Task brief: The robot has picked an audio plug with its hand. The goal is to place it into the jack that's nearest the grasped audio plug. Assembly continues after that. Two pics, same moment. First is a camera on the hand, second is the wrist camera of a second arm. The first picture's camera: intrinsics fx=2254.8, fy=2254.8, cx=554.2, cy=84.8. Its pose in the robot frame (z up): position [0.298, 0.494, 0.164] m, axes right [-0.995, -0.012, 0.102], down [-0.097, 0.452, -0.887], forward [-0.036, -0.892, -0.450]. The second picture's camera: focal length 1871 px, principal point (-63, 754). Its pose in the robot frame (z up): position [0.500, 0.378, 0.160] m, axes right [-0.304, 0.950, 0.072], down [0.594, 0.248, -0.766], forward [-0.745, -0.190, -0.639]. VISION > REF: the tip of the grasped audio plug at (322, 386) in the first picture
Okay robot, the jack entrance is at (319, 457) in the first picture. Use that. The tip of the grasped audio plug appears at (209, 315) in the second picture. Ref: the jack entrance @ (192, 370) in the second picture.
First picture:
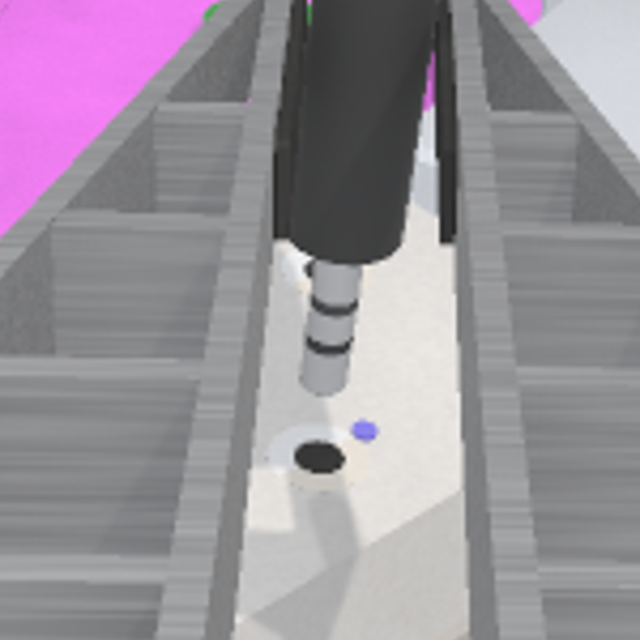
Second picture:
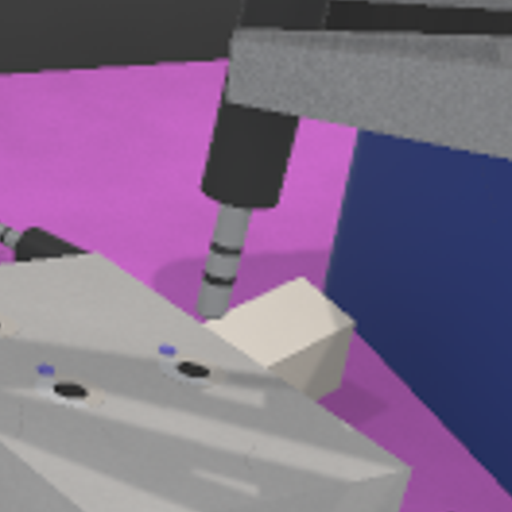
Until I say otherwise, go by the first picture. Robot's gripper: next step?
It's lined up and straight, so push it straight in.
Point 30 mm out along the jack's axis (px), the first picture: (366, 121)
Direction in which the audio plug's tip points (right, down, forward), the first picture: [-0.16, 0.86, 0.49]
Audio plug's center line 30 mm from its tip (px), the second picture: (276, 42)
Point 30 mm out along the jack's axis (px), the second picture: (255, 109)
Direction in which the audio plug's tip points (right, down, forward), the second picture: [-0.14, 0.79, 0.60]
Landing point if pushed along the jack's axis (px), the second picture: (195, 372)
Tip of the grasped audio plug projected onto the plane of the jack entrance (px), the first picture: (312, 460)
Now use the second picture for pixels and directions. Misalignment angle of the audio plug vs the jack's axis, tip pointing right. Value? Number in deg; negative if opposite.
0
